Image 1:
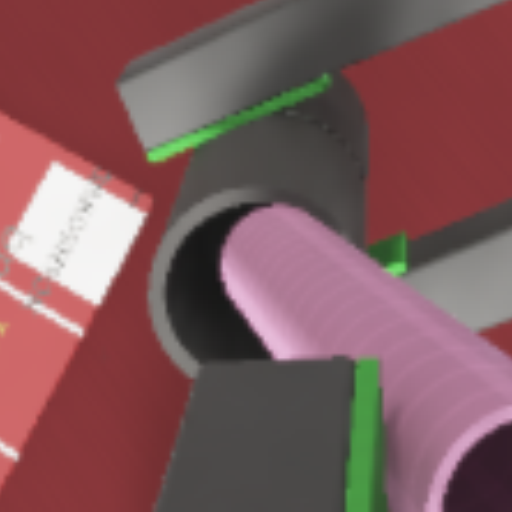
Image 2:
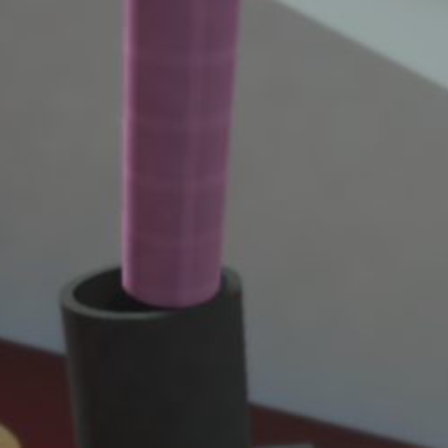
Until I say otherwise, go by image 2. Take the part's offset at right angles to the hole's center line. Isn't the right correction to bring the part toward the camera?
No

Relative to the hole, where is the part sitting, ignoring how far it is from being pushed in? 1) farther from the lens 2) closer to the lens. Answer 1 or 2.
2

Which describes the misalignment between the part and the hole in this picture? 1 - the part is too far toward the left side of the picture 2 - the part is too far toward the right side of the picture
2

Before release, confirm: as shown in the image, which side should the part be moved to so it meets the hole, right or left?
Left

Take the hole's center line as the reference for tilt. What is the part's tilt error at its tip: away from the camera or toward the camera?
The tip is off by 13° away from the camera.

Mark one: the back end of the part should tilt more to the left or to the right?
left

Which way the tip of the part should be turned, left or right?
It should be turned to the right.

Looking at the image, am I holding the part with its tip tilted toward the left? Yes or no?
Yes
